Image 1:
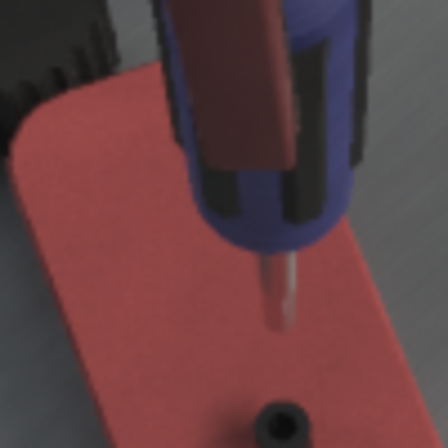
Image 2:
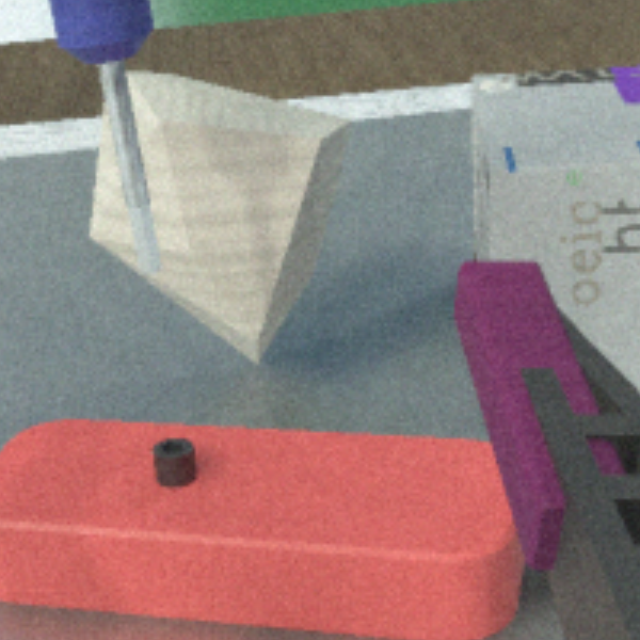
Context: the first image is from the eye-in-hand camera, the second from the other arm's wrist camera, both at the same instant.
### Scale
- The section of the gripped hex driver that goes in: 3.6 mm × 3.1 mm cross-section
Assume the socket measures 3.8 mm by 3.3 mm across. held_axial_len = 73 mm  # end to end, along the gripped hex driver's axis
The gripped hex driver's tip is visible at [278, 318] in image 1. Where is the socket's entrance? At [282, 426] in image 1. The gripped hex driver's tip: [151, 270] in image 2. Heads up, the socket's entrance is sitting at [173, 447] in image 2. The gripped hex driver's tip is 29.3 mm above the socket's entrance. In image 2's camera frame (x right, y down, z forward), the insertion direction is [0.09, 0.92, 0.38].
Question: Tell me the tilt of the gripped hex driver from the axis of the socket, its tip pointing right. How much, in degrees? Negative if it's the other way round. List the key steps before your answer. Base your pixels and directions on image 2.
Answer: Tip at [151, 270]
30 mm back along its center line: [111, 65]
If it were straight, that would be at [129, 63]
The difference has a component of 17.5 px left
At about 7.34 px/mm, that's 17.5 / 7.34 = 2.4 mm
Its top leans asin(2.4 / 30) = 5° that way, so its tip points right
So: 5

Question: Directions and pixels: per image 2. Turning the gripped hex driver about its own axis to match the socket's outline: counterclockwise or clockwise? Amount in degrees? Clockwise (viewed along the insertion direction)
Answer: Hard to tell from this view: probably between 10° clockwise and 24° counterclockwise. I'd look again from closer, or from another side.

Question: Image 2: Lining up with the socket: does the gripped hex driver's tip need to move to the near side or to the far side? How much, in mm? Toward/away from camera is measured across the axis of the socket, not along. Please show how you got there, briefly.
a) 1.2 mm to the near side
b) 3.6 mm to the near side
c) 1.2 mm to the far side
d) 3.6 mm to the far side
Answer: Image 2: tip at [151, 270], socket at [173, 447]
Image 1: tip at [278, 318], socket at [282, 426]
Let g be the gap along the axis, d the offset away from image 2's camera, and s the offset to the right in image 2
s ≈ -0.5 mm
In image 2 it looks 25.6 mm out along the axis: 0.89 g + 0.45 d = 25.6
In image 1 it looks 1.3 mm across the axis (right is positive): -0.85 d - 0.53 s = 1.3
Solving: g = 29.4 mm, d = -1.2 mm
So: c
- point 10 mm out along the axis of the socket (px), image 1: [277, 394]
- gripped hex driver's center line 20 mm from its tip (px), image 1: [274, 241]
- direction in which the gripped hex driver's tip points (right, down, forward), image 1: [-0.07, 0.17, 0.98]
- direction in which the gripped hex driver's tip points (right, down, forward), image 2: [0.17, 0.92, 0.36]
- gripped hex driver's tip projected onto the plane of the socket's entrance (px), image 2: [170, 451]
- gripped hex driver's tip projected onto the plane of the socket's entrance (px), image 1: [293, 423]

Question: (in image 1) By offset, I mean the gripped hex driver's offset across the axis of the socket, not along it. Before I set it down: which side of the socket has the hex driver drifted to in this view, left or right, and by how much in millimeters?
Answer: Right, 1.3 millimeters

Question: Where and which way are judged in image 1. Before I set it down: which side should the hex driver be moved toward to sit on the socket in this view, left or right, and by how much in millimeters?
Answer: Left, 1.3 millimeters
